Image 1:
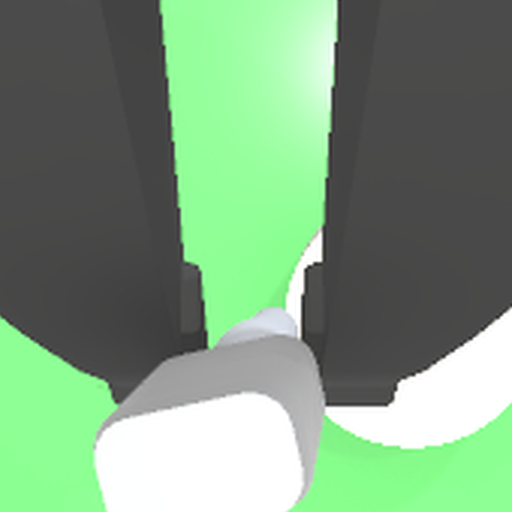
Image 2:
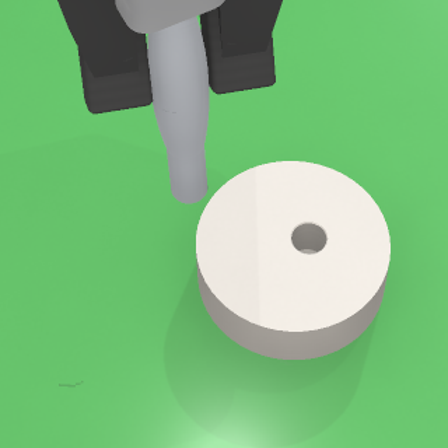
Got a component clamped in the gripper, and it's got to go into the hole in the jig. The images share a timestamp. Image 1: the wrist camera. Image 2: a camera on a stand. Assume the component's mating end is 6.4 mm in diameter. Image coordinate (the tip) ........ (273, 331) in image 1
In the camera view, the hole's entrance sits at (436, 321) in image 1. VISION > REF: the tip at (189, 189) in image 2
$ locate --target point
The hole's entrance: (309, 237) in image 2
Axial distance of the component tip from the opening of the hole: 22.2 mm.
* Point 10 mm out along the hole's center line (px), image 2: (310, 211)
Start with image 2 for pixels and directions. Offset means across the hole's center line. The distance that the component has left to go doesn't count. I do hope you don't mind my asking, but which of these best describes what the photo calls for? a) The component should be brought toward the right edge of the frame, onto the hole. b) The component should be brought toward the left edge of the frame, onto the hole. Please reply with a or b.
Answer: a
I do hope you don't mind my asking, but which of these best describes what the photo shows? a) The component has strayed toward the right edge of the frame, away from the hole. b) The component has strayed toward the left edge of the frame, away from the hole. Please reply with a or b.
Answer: b
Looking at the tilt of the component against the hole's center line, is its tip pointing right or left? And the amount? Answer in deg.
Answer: Right, 1 degree
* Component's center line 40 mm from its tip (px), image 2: (175, 39)
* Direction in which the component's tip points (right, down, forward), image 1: [0.08, -0.22, 0.97]
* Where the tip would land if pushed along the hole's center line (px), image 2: (193, 250)
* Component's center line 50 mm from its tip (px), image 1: (236, 400)
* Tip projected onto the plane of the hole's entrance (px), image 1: (283, 302)
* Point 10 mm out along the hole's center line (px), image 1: (440, 334)
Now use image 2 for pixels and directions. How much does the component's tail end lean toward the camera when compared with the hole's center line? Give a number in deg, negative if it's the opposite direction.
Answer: -3
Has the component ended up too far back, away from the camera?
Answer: No
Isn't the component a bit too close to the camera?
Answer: Yes
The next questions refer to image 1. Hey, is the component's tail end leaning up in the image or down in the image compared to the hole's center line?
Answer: Up
